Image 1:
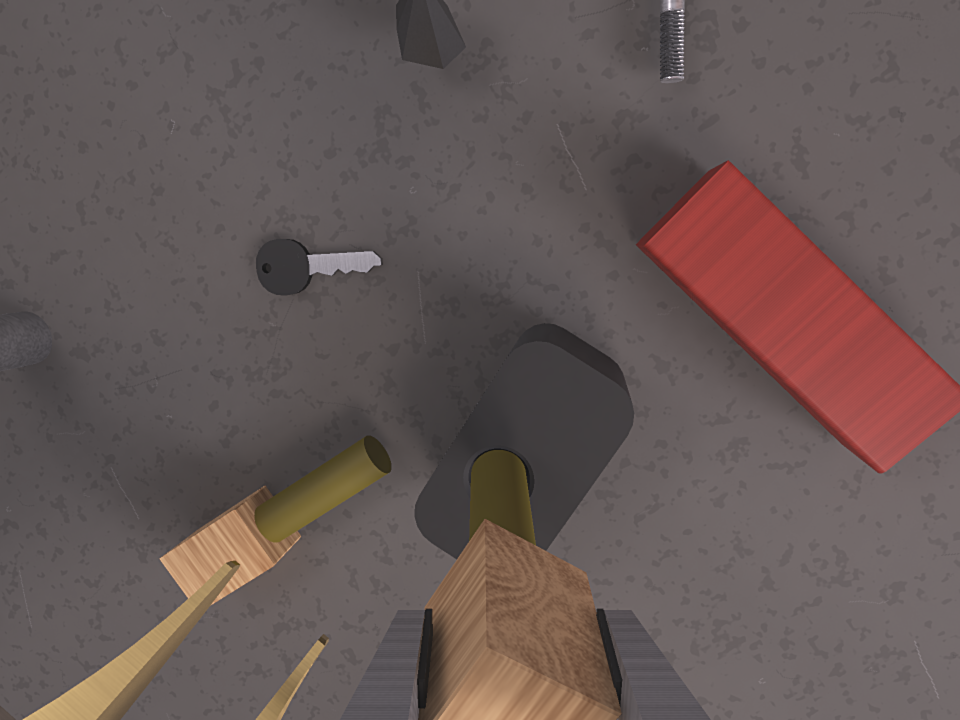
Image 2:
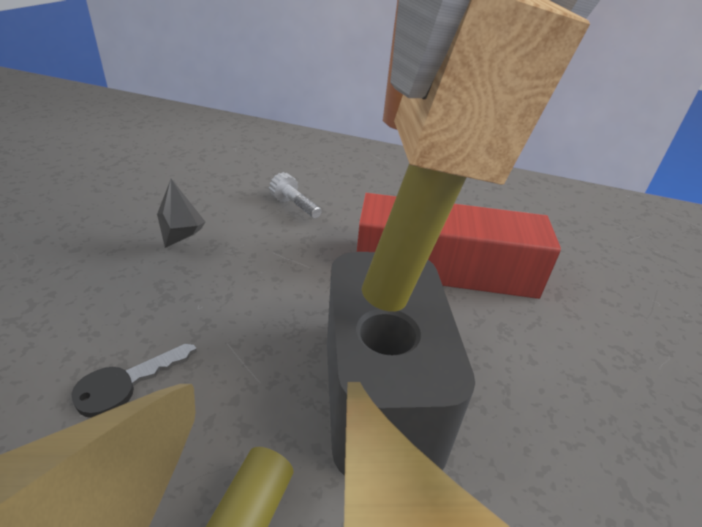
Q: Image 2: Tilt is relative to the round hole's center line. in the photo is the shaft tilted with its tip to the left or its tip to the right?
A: left

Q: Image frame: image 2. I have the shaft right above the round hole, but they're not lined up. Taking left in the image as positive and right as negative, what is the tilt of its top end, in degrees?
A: -11°

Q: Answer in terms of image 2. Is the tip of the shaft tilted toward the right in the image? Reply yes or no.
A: no

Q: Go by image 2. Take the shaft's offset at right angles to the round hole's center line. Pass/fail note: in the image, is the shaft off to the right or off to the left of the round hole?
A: Off to the left

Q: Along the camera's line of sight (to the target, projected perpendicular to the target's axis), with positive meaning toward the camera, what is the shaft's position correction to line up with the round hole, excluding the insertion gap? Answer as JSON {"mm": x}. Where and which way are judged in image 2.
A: {"mm": 5}

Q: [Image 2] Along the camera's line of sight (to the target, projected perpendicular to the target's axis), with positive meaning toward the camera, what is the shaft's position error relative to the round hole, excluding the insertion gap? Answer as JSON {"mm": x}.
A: {"mm": -5}

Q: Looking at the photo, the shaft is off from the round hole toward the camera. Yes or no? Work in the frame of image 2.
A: No
